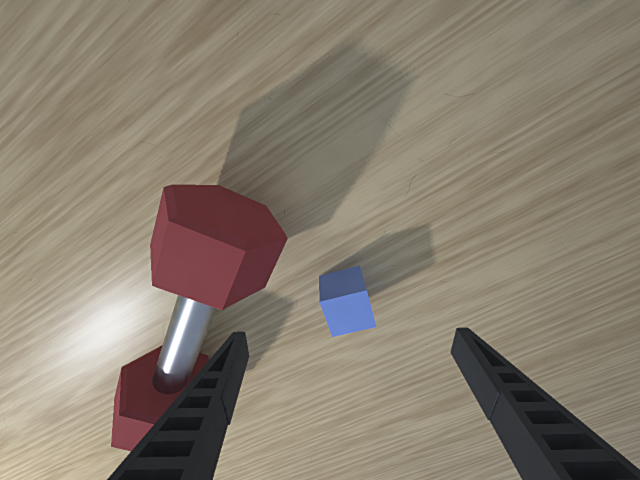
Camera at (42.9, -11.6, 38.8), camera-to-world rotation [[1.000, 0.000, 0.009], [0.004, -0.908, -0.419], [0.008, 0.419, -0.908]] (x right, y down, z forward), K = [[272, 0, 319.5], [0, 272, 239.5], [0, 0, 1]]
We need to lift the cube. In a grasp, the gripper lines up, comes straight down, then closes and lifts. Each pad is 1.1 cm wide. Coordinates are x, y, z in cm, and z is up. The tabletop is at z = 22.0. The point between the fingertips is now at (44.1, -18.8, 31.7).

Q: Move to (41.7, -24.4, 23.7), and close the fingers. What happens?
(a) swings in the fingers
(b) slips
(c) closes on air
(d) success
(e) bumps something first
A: e

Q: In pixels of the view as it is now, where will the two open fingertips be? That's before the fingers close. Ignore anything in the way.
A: (248, 316) and (350, 314)

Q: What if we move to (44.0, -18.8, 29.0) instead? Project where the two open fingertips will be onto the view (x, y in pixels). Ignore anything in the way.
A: (259, 297) and (423, 294)

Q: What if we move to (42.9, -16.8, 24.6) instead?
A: (252, 219) and (381, 216)

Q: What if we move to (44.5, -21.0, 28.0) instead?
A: (278, 320) and (420, 317)

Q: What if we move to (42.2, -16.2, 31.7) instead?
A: (176, 281) and (409, 277)

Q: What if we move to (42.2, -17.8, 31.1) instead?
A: (194, 308) and (398, 304)

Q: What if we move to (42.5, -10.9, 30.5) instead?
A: (165, 86) and (434, 81)

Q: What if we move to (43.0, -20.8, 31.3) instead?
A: (229, 373) and (411, 370)
